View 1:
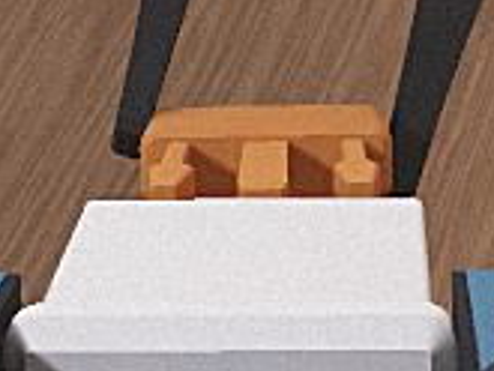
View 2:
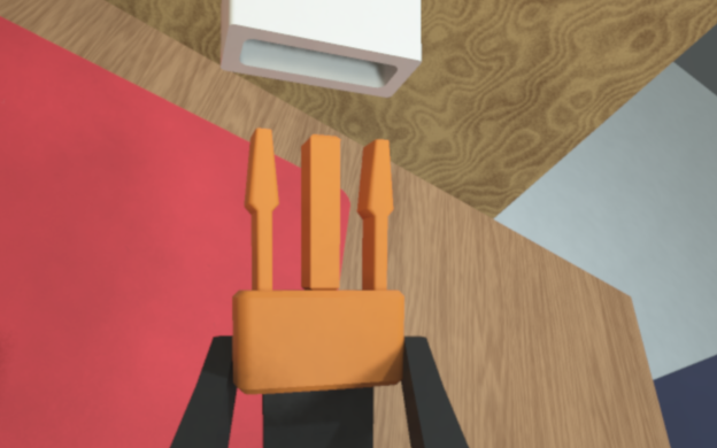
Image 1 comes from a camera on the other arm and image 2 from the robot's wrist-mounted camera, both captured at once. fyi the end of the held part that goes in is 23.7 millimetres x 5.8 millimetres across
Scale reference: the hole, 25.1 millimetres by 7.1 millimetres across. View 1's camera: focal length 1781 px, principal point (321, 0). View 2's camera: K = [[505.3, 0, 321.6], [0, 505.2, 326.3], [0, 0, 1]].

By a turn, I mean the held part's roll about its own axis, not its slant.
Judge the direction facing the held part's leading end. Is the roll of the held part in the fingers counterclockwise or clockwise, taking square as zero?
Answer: counterclockwise

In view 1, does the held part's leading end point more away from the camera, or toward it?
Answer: toward
